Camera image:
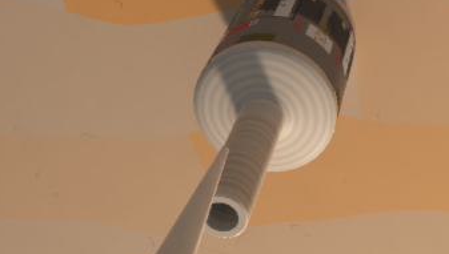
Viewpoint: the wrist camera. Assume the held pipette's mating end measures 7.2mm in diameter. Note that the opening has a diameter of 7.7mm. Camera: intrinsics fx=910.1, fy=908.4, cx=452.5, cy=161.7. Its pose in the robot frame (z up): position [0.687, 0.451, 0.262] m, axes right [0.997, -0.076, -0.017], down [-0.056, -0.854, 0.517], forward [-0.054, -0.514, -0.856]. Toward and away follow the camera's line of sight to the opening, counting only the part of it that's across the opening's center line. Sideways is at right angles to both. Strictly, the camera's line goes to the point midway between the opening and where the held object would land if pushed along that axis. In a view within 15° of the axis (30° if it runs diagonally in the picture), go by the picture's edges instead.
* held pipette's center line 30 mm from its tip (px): (184, 237)
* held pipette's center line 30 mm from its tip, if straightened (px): (184, 236)

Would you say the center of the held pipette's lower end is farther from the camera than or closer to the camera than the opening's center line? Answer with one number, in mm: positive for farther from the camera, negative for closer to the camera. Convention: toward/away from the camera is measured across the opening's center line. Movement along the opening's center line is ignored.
-21

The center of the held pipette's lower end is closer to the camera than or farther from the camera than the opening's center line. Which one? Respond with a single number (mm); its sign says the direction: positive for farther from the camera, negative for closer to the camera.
-21

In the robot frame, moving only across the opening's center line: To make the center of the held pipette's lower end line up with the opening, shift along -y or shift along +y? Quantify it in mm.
-y, 20 mm

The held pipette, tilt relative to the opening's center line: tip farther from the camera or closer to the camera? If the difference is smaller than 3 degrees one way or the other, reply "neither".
neither

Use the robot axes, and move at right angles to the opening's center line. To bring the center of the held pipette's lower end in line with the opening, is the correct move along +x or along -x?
-x

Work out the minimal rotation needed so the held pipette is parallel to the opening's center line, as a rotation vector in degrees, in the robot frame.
[0, 0, 0]

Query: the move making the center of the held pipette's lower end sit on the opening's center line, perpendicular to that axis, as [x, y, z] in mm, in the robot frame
[-6.6, -20.4, 0.0]
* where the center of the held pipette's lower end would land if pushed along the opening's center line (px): (232, 133)
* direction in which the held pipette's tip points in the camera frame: [0.02, -0.52, 0.85]

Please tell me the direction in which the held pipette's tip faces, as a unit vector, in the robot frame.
[0.00, 0.00, -1.00]
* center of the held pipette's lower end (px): (225, 148)
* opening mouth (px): (221, 217)
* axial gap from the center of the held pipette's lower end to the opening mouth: 6 mm
